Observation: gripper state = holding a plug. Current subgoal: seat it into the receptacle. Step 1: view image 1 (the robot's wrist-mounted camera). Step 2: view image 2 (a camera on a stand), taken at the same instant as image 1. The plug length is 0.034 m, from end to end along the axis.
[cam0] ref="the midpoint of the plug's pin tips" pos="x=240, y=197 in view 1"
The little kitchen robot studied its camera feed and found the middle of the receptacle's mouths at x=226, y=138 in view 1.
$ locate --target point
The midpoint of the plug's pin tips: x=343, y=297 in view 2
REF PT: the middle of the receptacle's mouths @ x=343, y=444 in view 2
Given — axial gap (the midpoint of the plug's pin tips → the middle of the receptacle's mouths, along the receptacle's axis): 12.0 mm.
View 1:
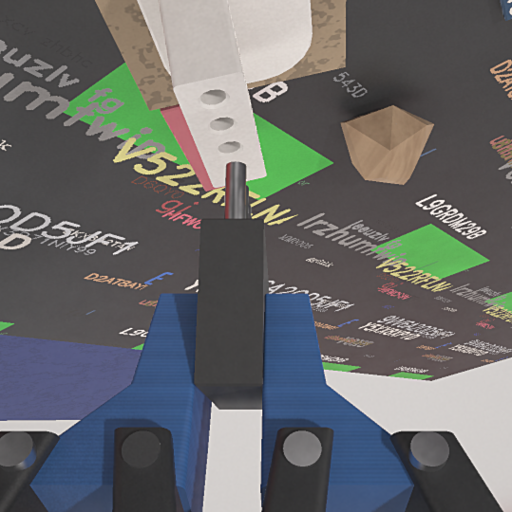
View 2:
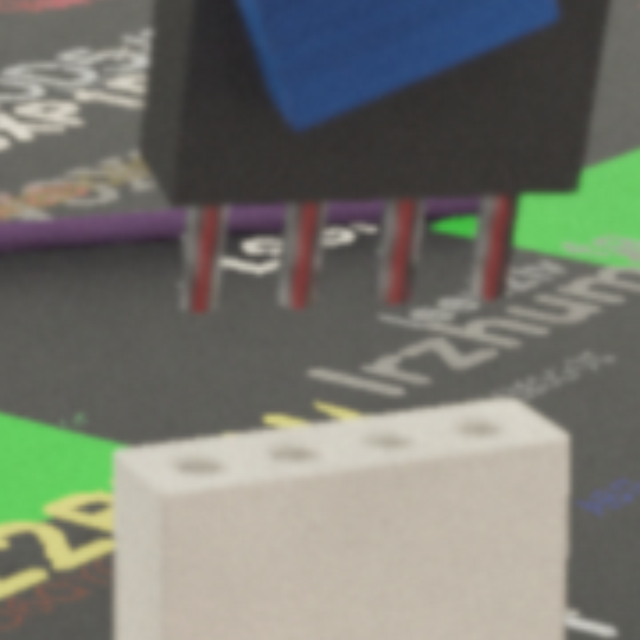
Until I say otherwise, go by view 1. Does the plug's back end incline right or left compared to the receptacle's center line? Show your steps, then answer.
Leading end at x=240, y=197
30 mm back along its center line: x=237, y=372
If it were straight, that would be at x=275, y=367
The difference has a component of 38.5 px left
At about 6.41 px/mm, that's 38.5 / 6.41 = 6.0 mm
Its back end leans asin(6.0 / 30) = 12° that way, so its leading end points right
So: left
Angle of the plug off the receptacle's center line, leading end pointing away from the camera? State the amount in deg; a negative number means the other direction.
-3
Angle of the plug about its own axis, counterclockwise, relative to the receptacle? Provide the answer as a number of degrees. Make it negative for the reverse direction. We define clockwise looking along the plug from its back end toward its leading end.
-5
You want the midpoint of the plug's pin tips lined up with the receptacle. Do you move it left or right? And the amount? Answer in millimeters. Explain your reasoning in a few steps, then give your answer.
Leading end at x=240, y=197, receptacle at x=226, y=138
Gap along the axis ≈ 12.0 mm
Pushed straight in, it lands at x=228, y=137
Its miss has a component of 2.7 px right
Scale that way ≈ 5.65 px/mm
Offset = 2.7 / 5.65 = 0.5 mm
So: left, 0.5 mm
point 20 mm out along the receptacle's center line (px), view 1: x=246, y=240
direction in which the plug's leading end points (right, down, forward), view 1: [0.00, -0.95, 0.30]
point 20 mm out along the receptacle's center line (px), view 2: x=345, y=199
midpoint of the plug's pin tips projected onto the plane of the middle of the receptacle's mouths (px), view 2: x=342, y=442
